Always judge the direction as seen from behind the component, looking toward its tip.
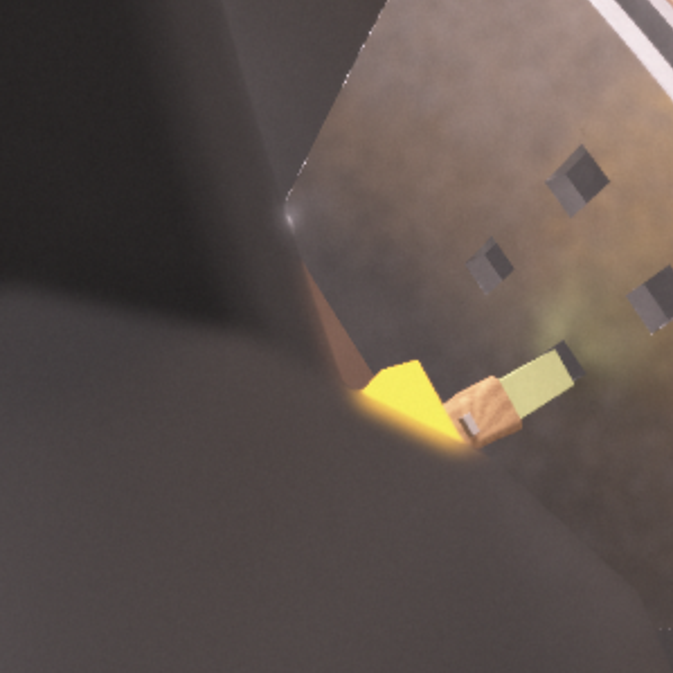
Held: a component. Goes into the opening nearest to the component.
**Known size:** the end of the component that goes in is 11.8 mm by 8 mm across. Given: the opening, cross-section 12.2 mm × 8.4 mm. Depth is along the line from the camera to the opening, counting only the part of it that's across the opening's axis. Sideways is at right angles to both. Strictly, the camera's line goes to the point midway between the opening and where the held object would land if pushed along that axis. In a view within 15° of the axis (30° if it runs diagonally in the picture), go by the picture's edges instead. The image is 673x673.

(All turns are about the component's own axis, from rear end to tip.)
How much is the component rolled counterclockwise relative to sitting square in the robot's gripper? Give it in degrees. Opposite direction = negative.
24.1
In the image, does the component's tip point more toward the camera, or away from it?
away
